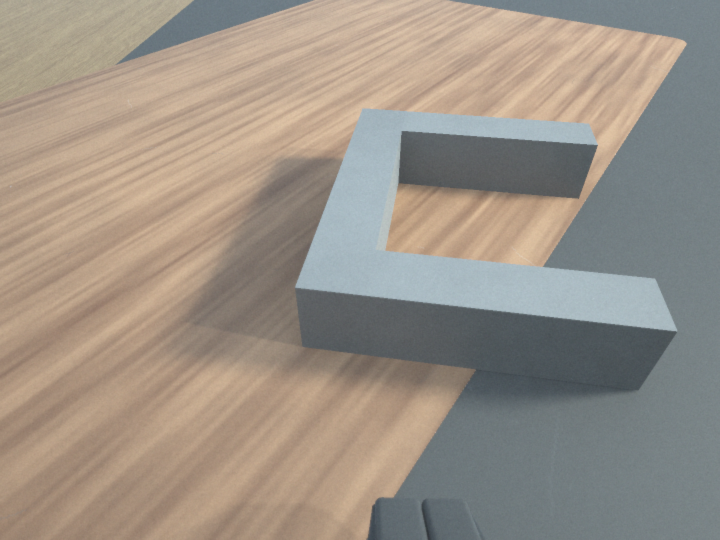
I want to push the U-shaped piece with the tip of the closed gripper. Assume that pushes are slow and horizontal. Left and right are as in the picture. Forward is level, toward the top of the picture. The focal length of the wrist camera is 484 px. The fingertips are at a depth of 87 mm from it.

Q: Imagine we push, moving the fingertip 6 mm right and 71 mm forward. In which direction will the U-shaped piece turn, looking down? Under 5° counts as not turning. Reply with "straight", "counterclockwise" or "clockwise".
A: straight

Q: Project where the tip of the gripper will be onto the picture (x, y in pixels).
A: (416, 270)

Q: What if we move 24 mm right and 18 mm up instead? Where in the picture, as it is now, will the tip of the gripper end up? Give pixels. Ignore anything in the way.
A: (583, 492)

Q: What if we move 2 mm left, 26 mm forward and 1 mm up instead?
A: (400, 406)
